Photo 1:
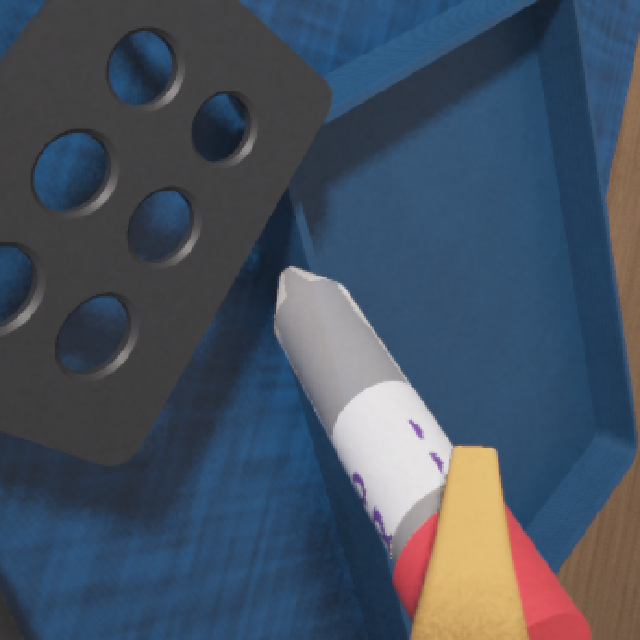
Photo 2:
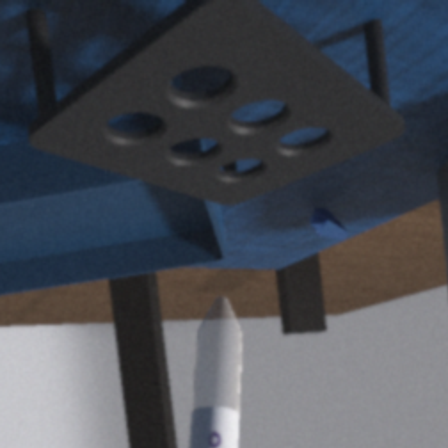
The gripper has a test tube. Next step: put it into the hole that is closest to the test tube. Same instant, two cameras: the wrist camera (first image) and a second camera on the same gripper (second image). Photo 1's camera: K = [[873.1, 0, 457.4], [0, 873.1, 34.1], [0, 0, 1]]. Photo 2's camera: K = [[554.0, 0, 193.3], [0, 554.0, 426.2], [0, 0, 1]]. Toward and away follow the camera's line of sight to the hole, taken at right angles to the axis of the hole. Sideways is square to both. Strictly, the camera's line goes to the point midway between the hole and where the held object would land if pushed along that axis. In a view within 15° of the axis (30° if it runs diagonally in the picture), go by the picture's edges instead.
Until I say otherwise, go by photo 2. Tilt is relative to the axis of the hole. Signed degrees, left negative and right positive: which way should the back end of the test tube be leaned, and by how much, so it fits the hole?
+8.8°
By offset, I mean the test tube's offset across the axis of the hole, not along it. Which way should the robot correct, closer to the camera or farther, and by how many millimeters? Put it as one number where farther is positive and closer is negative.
+2.9 mm
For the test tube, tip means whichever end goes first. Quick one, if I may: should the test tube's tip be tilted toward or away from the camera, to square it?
Toward
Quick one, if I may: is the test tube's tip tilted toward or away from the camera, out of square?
Away
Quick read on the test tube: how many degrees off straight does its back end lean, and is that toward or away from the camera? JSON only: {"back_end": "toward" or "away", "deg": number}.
{"back_end": "toward", "deg": 22.3}
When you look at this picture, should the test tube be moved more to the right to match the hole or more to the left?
left
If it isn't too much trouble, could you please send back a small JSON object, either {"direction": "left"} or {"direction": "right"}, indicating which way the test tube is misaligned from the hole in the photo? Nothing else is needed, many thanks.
{"direction": "right"}
